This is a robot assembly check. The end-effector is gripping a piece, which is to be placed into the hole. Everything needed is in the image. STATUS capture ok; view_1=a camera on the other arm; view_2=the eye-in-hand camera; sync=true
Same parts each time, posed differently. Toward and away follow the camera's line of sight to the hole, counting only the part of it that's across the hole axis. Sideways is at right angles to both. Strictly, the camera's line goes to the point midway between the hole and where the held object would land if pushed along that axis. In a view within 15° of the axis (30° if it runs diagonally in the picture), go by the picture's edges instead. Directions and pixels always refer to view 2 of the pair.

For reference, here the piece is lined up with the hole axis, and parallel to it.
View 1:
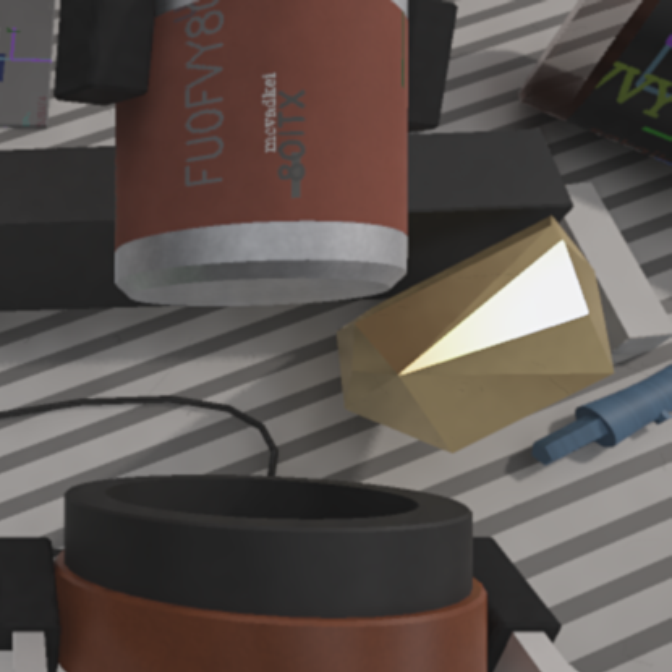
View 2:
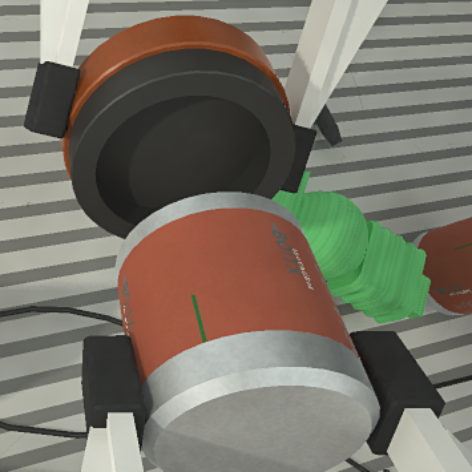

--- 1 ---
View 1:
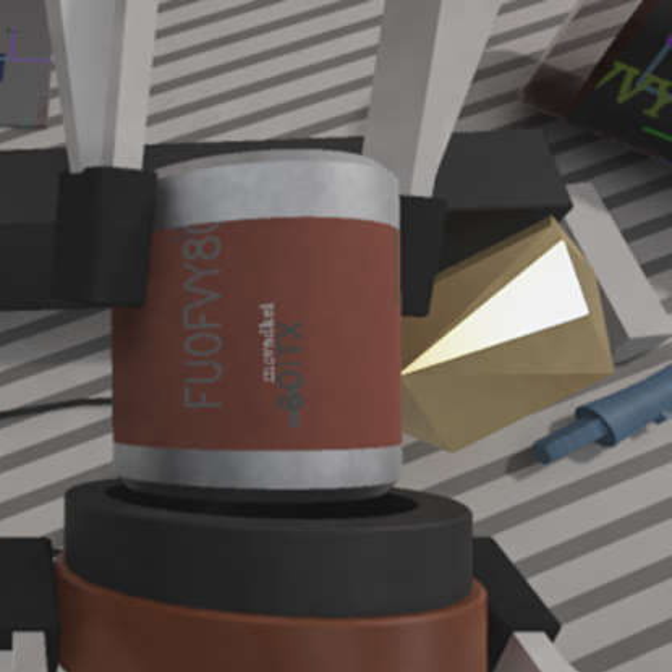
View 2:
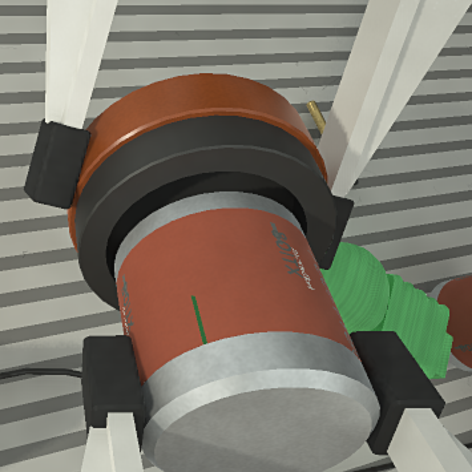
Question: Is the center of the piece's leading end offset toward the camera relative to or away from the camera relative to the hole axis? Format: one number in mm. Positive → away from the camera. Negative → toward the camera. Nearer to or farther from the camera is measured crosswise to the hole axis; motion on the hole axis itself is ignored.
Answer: 0.6

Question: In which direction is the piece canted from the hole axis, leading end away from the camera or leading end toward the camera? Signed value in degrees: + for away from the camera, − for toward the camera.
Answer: -1

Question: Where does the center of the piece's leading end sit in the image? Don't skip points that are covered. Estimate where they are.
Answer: (205, 253)

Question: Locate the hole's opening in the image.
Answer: (204, 247)

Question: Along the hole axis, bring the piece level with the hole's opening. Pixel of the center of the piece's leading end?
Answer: (203, 249)

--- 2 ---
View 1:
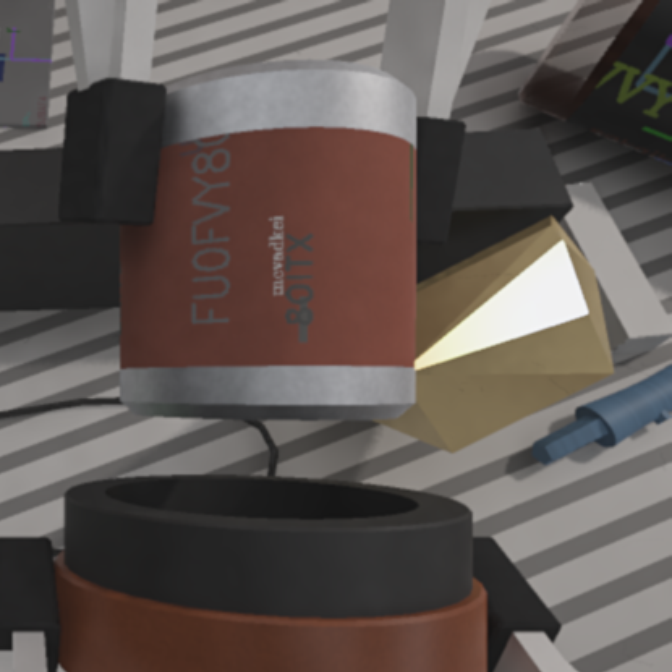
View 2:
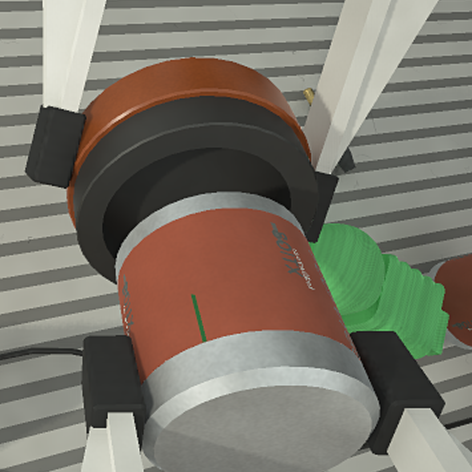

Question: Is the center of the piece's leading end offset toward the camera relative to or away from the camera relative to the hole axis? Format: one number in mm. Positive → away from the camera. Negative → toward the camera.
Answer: -1.3

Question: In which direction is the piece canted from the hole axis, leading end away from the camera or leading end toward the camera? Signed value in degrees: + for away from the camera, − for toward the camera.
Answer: 0

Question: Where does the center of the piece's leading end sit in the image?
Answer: (206, 254)

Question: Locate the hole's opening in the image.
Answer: (195, 221)

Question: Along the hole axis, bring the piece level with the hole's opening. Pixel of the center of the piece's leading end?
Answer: (195, 217)

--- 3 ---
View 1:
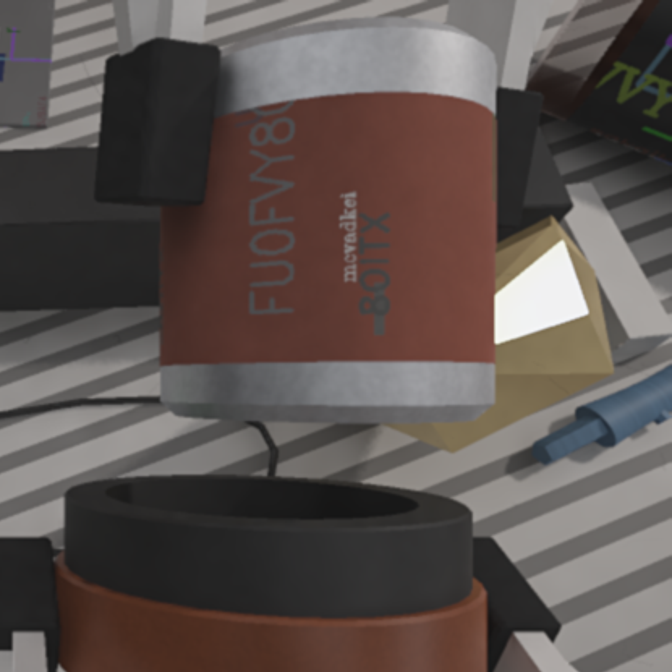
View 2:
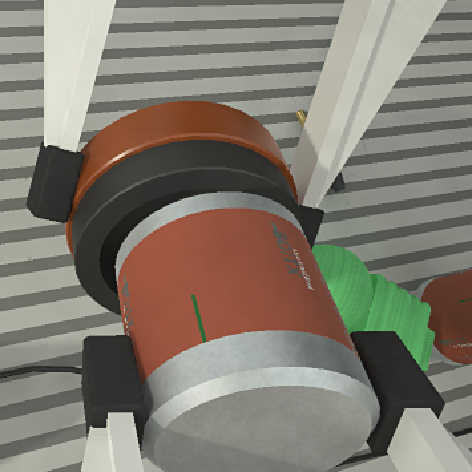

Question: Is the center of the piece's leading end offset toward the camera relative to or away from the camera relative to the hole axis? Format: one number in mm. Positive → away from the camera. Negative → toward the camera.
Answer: -12.3

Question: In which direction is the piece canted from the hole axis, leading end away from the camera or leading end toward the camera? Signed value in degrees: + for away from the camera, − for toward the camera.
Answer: 0

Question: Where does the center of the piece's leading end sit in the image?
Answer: (206, 254)

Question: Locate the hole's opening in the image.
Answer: (187, 255)

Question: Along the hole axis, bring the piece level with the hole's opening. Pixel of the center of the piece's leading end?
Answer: (195, 217)
